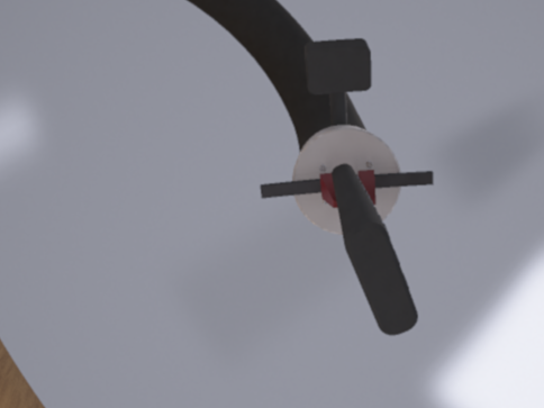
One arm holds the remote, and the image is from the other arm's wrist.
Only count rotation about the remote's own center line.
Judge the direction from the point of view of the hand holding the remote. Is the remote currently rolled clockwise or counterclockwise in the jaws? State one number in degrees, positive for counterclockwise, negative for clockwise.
-18.0
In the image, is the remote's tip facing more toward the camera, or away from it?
Toward
